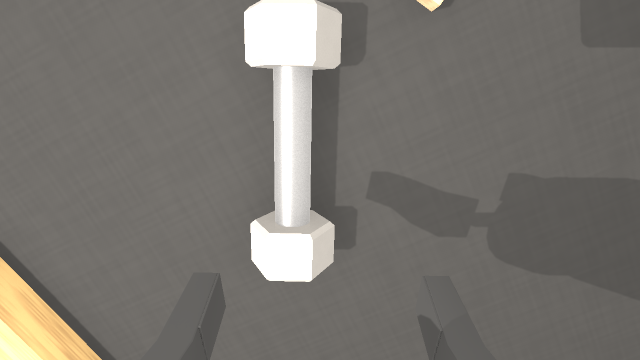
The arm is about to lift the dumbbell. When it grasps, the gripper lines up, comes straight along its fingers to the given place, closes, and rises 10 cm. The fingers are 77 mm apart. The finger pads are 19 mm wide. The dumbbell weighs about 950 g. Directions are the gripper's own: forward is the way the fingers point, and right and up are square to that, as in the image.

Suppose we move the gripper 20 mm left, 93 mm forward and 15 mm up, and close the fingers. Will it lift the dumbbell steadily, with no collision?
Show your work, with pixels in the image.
Open fingertips: (225, 153) and (352, 155)
Their height above the table: 42 mm
Way in: clear.
Between the pads: nothing. They close 3 mm short of it.
Answer: No
